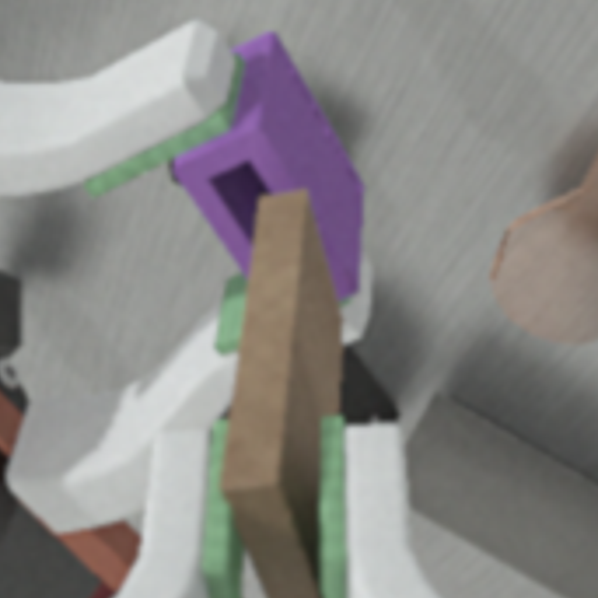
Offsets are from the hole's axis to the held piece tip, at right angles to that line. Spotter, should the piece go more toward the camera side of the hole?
Yes
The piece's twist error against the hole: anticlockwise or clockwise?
The twist error is clockwise.
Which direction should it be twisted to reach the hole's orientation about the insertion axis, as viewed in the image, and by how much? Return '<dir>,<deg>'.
counterclockwise,15
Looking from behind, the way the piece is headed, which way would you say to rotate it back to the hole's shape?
Counterclockwise.
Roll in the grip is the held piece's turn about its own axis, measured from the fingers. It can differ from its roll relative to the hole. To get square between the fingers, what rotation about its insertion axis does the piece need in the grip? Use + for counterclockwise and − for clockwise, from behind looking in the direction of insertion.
-12°
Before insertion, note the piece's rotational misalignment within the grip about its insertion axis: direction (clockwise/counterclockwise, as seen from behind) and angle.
Counterclockwise, 12°
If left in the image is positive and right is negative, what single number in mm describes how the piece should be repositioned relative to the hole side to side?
+4.4 mm
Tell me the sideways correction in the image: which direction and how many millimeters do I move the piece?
Left, 4.4 mm
